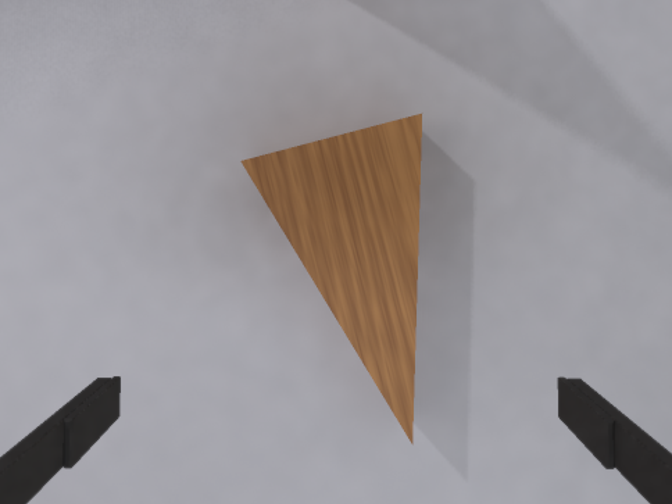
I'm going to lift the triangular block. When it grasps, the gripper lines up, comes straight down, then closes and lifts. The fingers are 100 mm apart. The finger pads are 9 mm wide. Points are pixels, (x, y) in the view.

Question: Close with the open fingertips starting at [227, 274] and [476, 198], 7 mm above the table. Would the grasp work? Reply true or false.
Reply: true
